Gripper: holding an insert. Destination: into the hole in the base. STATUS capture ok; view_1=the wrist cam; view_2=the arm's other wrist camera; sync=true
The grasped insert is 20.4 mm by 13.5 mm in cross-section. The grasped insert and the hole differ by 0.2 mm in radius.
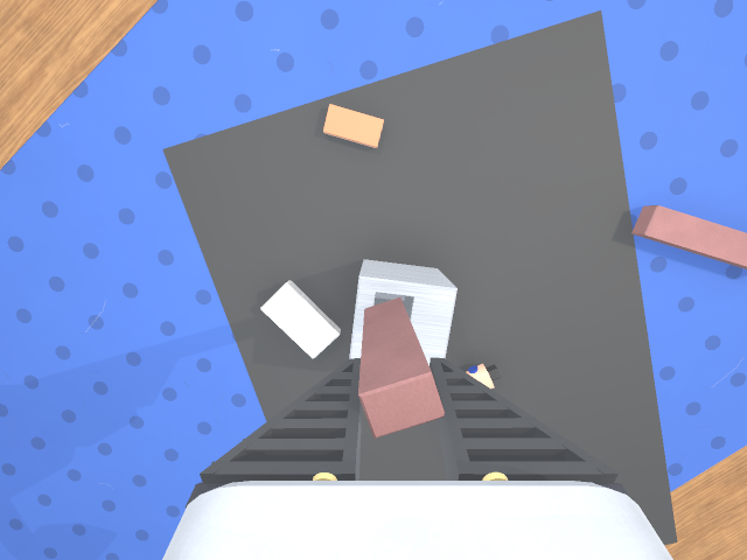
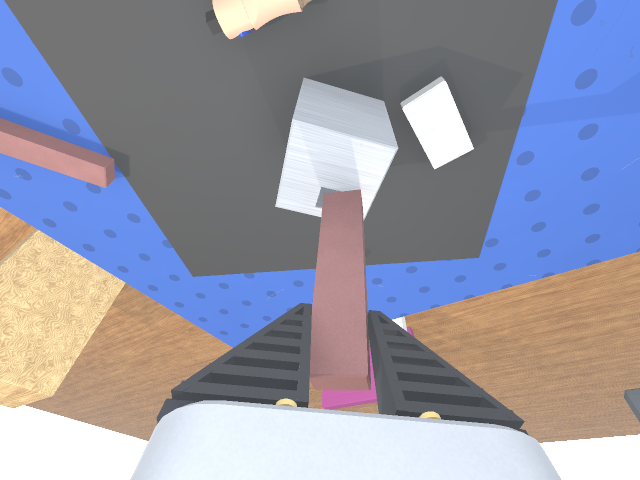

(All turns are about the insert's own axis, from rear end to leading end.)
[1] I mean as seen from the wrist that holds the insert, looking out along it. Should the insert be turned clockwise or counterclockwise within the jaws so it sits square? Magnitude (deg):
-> clockwise, 17.6°
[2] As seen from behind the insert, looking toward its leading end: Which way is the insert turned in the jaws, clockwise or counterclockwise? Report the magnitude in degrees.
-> counterclockwise, 17.6°
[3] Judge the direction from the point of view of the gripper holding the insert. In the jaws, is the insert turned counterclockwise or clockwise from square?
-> counterclockwise
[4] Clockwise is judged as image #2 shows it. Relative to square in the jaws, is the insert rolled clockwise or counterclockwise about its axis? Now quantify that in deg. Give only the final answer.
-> counterclockwise, 17.6°
